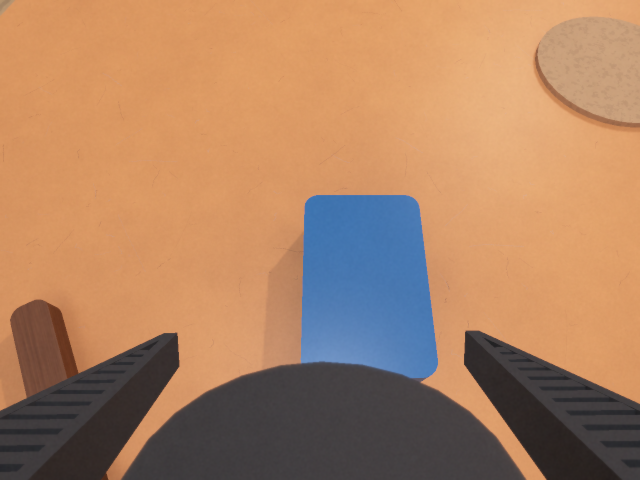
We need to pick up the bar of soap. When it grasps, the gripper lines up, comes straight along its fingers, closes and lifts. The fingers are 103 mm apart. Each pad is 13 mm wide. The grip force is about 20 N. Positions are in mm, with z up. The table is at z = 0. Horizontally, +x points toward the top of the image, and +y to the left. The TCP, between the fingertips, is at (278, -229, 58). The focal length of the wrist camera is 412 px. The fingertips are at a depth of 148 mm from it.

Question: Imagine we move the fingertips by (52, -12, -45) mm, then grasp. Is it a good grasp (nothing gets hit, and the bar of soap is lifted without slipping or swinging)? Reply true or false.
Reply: true

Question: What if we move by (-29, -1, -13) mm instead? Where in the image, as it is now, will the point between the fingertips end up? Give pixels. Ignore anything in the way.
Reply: (324, 437)

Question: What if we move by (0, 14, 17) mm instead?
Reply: (278, 337)

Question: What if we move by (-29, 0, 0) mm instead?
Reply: (321, 439)

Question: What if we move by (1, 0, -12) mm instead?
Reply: (321, 352)

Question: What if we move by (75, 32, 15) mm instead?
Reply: (242, 155)

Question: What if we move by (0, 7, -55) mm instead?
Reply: (306, 372)

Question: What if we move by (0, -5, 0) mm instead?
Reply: (335, 348)

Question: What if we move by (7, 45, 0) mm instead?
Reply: (200, 330)
